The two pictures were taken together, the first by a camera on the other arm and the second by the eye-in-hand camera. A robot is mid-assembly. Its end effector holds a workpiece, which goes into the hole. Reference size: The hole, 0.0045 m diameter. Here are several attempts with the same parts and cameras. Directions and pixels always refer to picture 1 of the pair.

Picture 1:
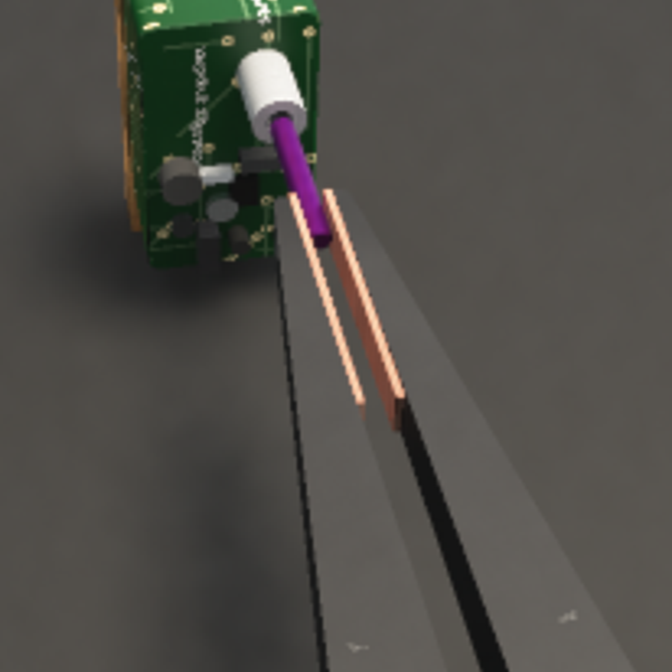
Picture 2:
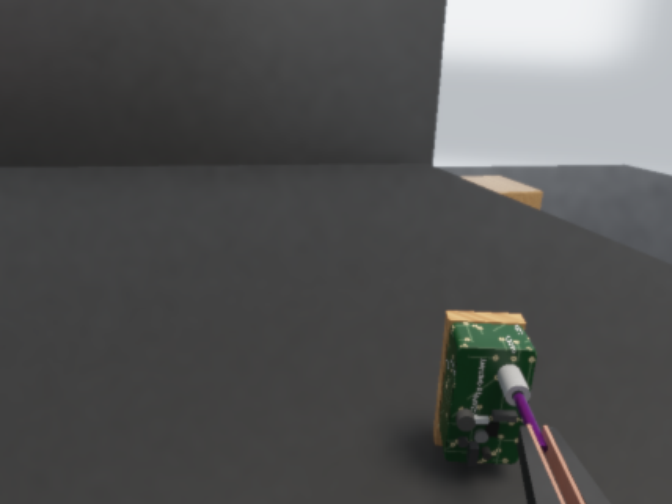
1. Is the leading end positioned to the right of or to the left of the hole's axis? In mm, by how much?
0.0 mm

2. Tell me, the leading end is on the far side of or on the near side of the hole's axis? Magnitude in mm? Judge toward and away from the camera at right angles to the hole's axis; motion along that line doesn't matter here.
0.0 mm

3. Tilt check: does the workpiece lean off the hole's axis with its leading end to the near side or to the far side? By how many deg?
0.0 degrees

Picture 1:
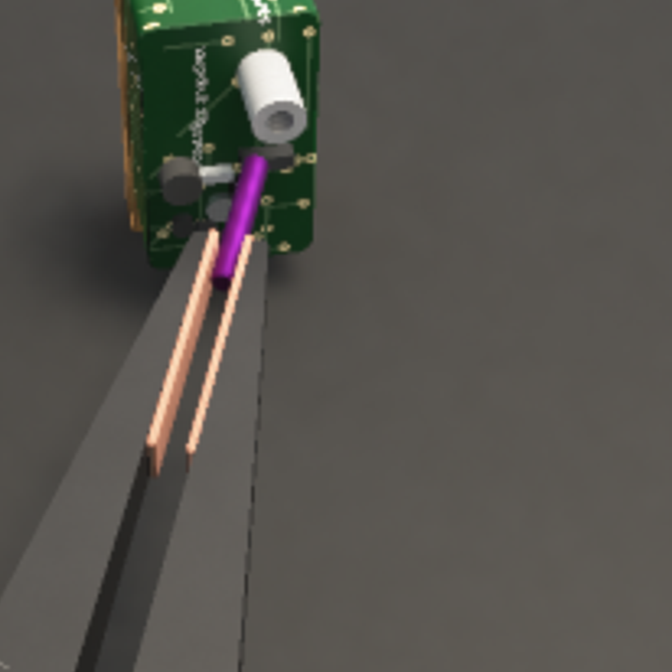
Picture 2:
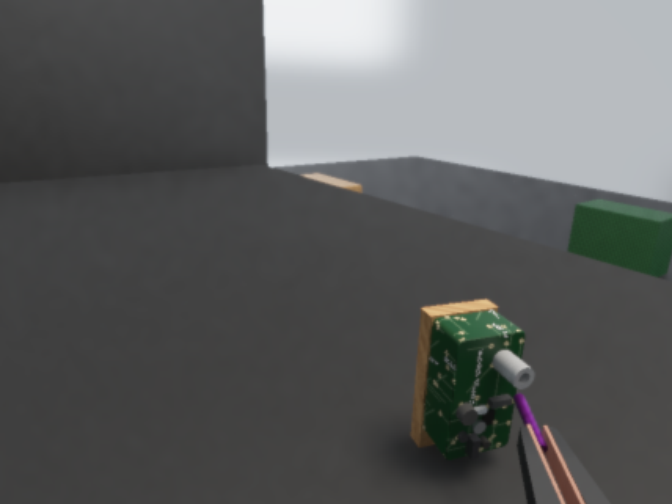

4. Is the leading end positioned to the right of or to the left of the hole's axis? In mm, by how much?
5.5 mm left

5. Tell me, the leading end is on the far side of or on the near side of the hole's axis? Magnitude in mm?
3.4 mm to the far side

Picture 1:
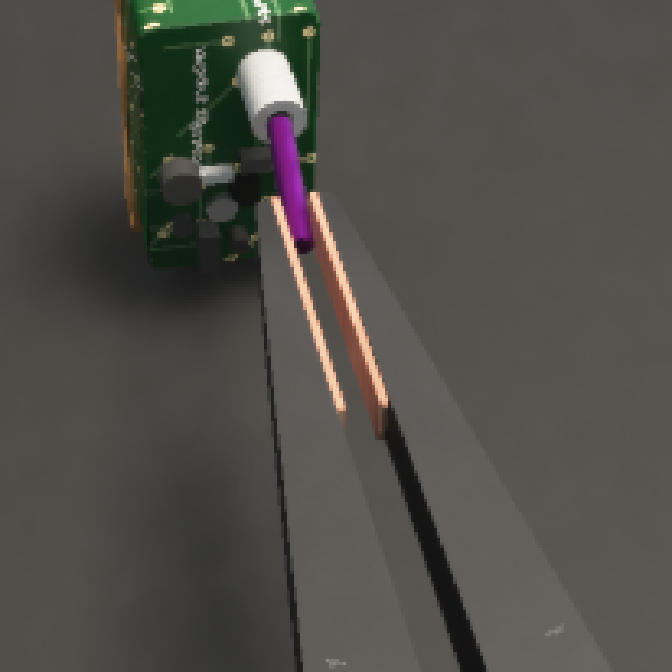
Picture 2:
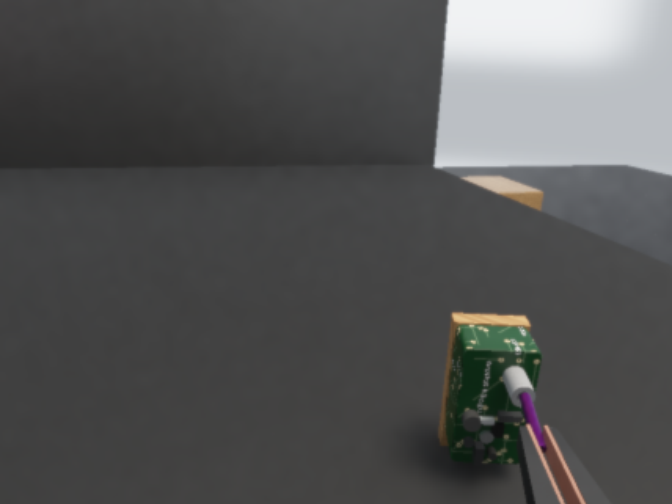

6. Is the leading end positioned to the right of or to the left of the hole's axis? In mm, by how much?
0.2 mm left

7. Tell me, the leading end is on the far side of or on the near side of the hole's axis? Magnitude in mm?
2.9 mm to the near side

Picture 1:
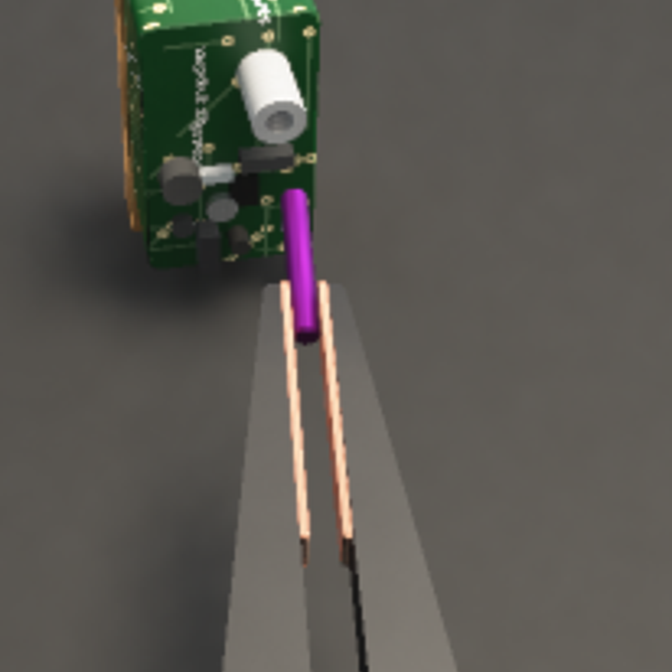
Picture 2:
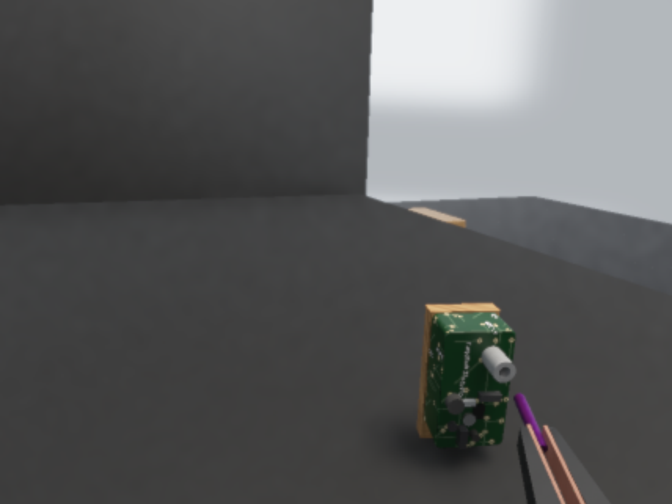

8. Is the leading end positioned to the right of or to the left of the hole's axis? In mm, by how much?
1.6 mm left

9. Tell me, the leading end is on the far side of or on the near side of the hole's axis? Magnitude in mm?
1.0 mm to the far side

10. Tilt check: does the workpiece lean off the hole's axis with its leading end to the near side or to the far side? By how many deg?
2.3 degrees to the near side

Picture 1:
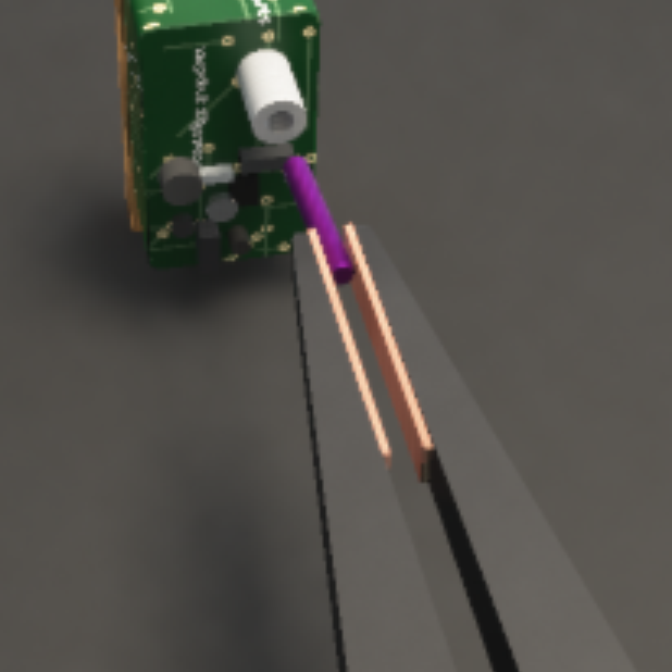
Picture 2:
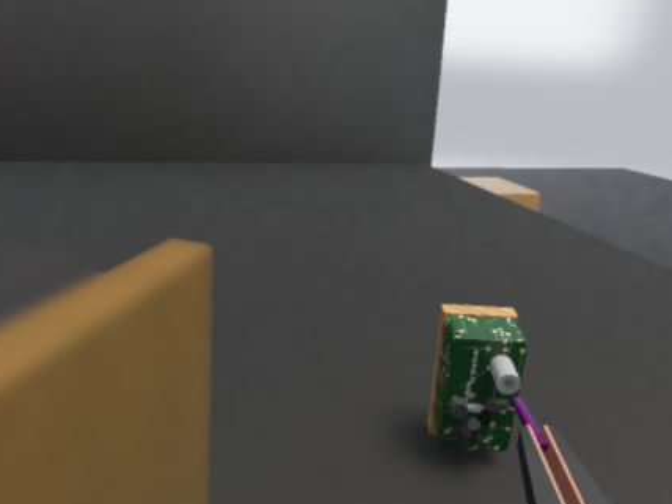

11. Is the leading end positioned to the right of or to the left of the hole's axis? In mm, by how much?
0.0 mm

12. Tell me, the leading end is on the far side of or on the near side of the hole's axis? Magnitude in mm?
0.0 mm

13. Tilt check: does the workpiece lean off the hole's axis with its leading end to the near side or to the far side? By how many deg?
4.4 degrees to the far side

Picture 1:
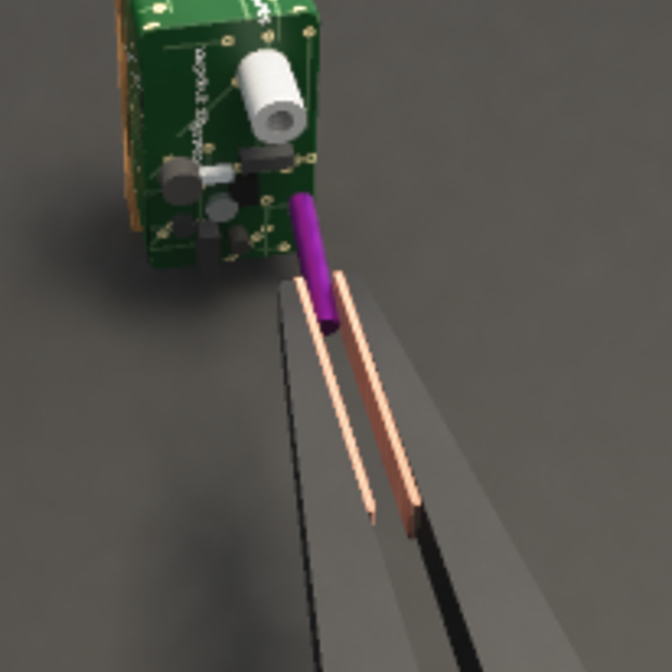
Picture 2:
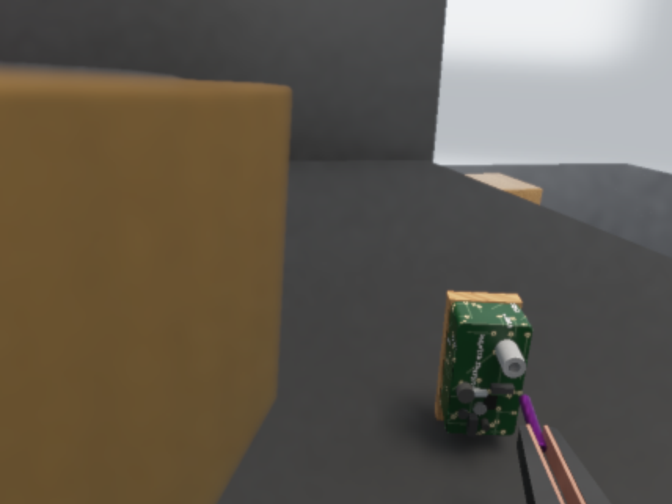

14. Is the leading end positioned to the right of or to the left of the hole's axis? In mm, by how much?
0.8 mm left

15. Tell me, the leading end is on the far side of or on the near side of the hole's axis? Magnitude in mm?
3.2 mm to the far side

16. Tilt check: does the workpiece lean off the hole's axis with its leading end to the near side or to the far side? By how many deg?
2.8 degrees to the far side
